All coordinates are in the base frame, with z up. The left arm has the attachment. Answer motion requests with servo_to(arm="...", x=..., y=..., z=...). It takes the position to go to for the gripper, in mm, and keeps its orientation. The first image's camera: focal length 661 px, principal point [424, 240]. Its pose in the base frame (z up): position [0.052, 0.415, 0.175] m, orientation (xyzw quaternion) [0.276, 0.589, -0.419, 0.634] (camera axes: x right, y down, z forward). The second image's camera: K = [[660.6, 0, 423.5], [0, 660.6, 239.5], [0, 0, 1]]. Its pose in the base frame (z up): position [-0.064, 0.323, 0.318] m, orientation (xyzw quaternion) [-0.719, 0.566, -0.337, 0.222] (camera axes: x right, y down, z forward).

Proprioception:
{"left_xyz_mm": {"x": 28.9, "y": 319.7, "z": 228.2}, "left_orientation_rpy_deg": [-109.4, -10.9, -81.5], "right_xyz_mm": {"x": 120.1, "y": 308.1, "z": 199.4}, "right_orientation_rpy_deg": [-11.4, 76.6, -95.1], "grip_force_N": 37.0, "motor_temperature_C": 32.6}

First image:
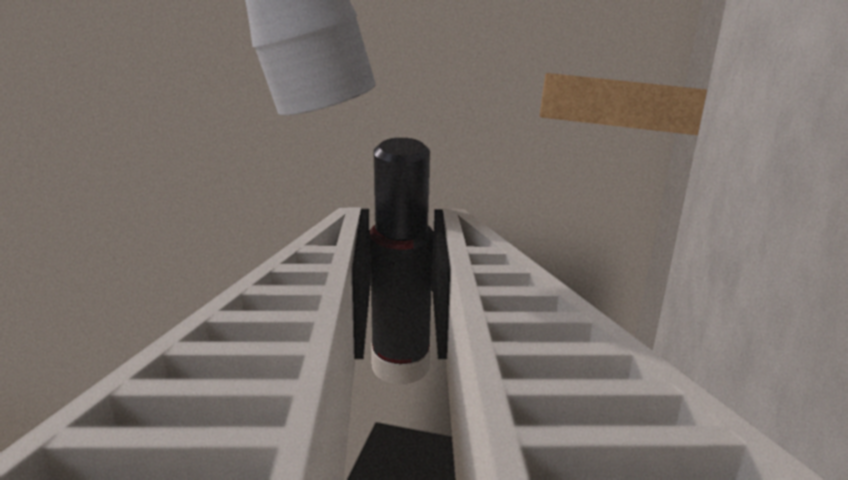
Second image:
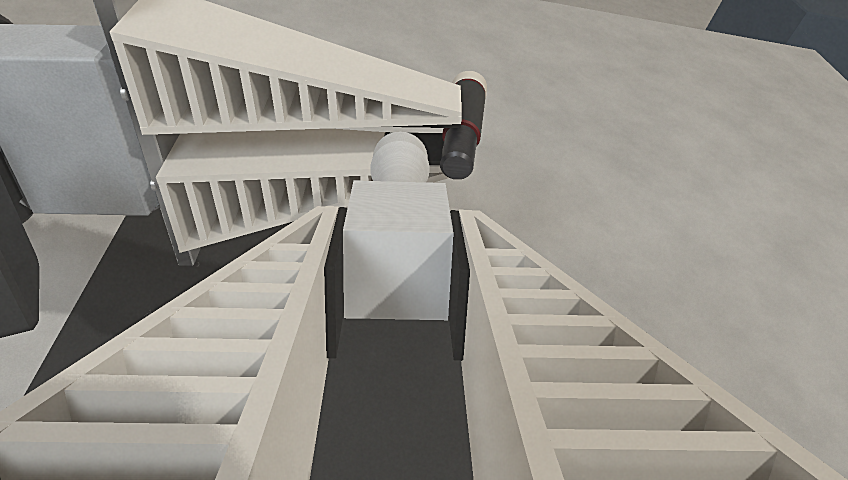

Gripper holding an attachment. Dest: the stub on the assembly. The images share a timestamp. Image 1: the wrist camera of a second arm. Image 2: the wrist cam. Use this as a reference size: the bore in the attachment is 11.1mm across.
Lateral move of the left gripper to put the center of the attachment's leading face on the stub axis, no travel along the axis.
servo_to(arm="left", x=28.7, y=302.7, z=220.8)
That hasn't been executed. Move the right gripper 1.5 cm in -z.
servo_to(arm="right", x=120.1, y=308.1, z=184.4)
